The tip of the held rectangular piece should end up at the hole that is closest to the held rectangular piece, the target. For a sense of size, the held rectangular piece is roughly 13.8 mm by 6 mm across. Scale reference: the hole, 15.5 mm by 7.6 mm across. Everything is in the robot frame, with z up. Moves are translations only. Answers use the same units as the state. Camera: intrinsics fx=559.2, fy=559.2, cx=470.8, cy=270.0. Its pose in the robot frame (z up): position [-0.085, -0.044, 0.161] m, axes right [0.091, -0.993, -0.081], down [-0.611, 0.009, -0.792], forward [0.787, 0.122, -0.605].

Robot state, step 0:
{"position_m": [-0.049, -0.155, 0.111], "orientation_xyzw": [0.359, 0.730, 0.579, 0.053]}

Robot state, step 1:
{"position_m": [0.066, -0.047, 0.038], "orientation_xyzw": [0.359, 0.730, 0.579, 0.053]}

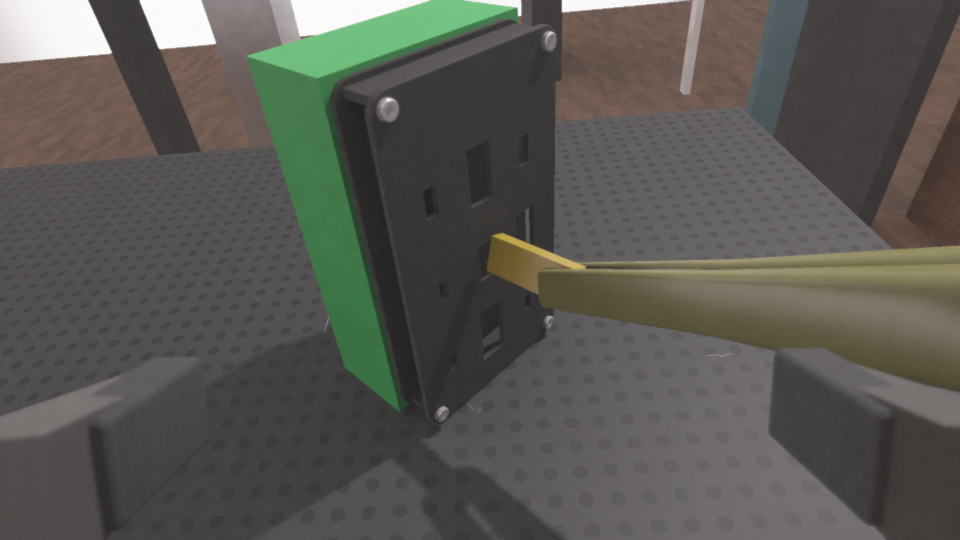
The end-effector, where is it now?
[0.066, -0.047, 0.038]
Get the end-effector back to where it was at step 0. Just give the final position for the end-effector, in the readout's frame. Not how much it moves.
[-0.049, -0.155, 0.111]
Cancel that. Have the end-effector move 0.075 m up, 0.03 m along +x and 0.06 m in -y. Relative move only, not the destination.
[0.030, -0.060, 0.075]
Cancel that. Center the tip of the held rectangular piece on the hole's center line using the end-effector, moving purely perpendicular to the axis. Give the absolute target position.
[0.065, -0.046, 0.033]
